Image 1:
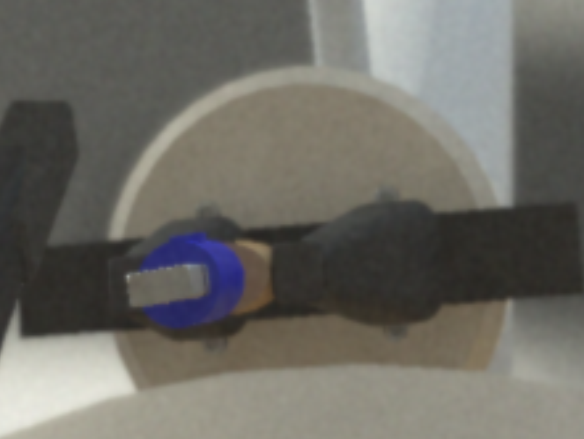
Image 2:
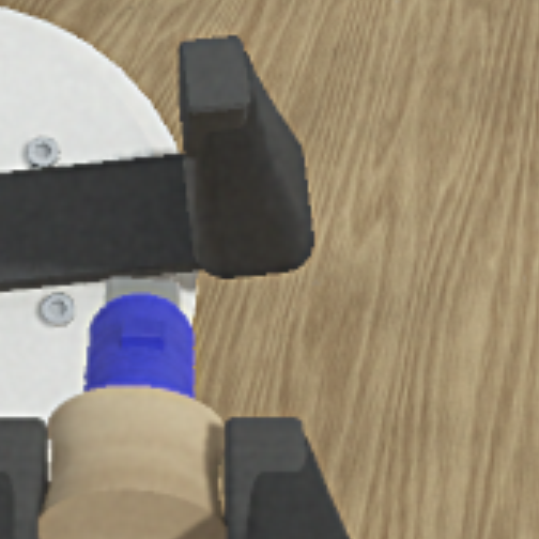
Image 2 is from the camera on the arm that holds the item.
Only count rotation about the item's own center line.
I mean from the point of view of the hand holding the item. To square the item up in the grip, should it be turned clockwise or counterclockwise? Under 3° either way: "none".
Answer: counterclockwise
